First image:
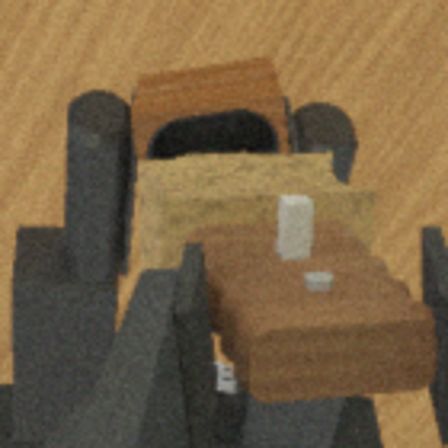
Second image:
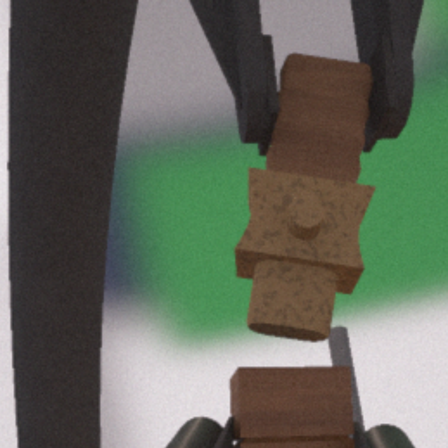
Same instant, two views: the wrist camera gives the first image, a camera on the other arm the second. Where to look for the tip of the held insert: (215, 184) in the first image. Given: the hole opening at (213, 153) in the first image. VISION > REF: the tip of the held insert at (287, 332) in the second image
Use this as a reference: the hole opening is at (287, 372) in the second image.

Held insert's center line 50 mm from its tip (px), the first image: (292, 288)
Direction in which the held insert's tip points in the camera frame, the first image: [-0.16, -0.38, 0.91]
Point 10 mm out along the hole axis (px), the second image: (285, 334)
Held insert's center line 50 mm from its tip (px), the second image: (315, 150)
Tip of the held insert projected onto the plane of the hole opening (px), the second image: (289, 371)
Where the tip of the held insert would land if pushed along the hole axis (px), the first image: (214, 167)

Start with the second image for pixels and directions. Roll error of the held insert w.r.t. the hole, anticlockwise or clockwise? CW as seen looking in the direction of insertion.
Clockwise

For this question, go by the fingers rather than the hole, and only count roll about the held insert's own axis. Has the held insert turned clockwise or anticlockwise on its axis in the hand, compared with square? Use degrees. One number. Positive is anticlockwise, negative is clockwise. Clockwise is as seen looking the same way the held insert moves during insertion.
-6.7

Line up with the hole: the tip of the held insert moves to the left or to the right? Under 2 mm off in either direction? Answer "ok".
ok

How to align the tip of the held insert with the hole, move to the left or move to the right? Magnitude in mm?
Left, 0.5 mm

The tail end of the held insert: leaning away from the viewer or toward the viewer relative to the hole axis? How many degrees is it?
Away, 2.6°

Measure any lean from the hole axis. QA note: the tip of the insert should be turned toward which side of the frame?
Right

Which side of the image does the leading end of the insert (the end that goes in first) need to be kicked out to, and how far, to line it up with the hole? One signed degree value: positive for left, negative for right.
-10.9°

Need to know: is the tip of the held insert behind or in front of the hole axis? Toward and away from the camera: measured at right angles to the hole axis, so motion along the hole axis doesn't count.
In front

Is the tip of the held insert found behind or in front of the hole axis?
In front

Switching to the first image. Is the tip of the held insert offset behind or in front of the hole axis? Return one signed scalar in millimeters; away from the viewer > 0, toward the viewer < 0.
2.8
